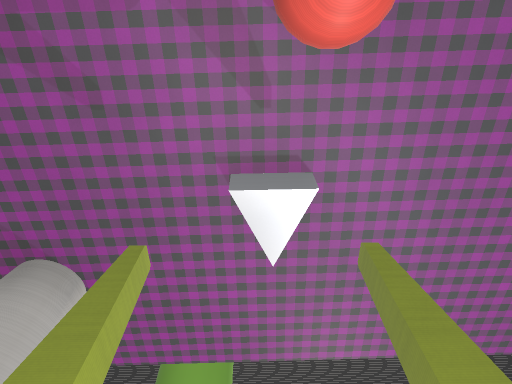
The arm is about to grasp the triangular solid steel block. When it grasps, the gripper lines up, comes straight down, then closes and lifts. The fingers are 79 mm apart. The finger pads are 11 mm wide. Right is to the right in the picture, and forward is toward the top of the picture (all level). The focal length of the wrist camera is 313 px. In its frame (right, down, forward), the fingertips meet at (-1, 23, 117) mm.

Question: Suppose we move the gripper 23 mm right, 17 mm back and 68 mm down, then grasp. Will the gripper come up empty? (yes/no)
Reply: no

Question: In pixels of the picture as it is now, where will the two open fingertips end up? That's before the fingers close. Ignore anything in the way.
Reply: (226, 204) and (358, 203)
